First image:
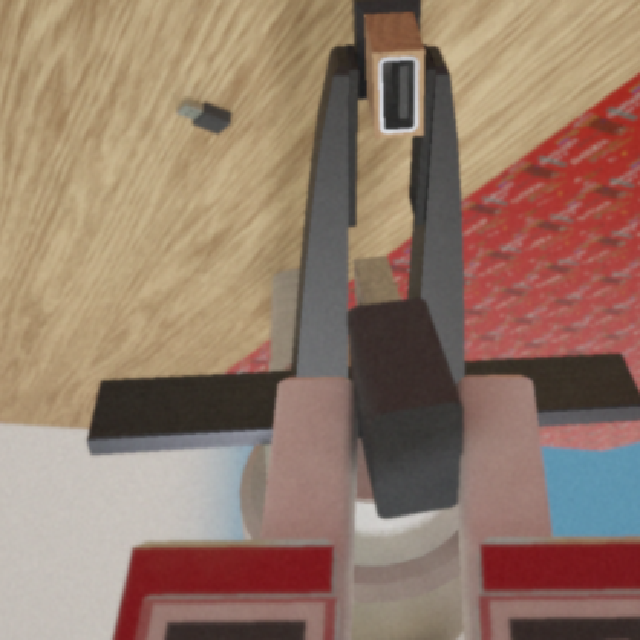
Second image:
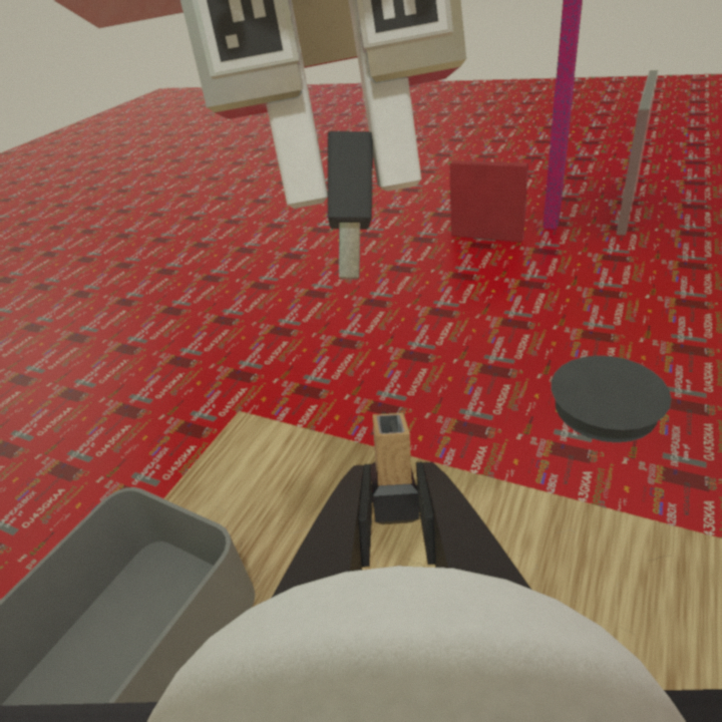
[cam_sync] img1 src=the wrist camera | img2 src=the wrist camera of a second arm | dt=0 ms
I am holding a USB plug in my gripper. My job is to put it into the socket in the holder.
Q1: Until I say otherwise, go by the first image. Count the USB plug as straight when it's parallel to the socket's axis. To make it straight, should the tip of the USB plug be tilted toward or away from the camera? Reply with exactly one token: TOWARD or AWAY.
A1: TOWARD
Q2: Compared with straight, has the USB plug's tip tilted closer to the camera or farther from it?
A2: Farther from the camera.
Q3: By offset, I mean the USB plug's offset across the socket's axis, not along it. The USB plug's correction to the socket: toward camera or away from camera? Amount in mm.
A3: Toward camera, 5.6 mm.
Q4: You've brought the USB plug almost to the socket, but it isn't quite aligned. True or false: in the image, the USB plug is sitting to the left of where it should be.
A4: True
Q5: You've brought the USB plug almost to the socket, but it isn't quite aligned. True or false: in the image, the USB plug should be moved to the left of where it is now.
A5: False
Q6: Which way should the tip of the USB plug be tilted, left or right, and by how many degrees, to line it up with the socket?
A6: Right, 5 degrees
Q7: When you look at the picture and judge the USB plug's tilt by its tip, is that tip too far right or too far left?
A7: The tip is too far left.
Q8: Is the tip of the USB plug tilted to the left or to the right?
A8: The tip is tilted to the left.
